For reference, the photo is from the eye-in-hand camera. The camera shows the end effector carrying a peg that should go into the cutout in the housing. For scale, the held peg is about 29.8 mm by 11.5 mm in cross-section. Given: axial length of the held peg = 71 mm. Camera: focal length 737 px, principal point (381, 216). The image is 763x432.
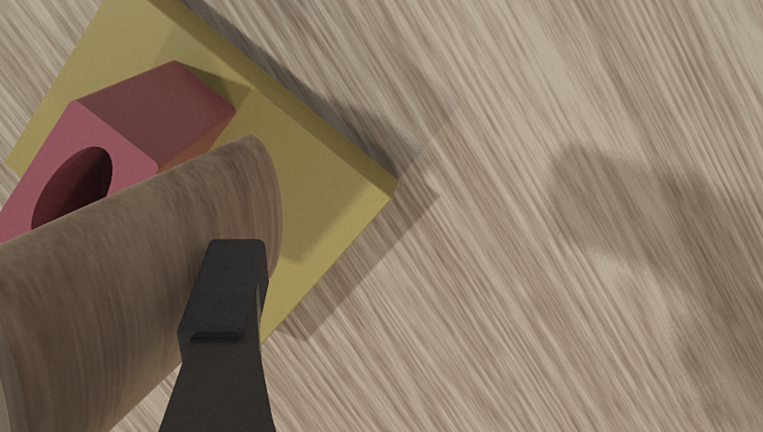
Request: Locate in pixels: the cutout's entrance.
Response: (70, 200)

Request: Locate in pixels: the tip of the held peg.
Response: (256, 210)

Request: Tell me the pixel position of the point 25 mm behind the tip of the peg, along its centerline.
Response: (192, 254)

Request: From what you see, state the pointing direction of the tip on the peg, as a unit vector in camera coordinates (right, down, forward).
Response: [0.25, -0.29, 0.93]

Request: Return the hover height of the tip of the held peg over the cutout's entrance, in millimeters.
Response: 15.5

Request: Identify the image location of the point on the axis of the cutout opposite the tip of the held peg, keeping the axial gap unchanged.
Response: (30, 226)

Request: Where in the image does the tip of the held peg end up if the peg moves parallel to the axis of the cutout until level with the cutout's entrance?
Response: (277, 184)

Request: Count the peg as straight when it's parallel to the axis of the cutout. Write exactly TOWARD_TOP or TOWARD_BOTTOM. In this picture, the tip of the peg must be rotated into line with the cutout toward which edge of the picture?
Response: TOWARD_TOP

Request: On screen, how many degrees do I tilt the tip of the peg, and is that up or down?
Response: 3°, up

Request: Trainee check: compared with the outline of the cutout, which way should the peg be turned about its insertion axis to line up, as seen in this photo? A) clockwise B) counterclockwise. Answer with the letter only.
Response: A

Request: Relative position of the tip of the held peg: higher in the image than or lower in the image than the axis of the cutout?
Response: higher

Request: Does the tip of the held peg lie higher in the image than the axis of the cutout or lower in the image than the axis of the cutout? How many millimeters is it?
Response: 5.6 mm higher

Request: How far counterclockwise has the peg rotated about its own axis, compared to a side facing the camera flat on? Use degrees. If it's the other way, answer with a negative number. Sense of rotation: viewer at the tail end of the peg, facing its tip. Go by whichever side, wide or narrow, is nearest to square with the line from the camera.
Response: -36

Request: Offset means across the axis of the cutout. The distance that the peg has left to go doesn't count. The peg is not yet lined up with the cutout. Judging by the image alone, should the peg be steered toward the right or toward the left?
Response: Toward the left

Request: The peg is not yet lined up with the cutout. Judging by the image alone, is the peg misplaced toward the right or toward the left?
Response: Toward the right
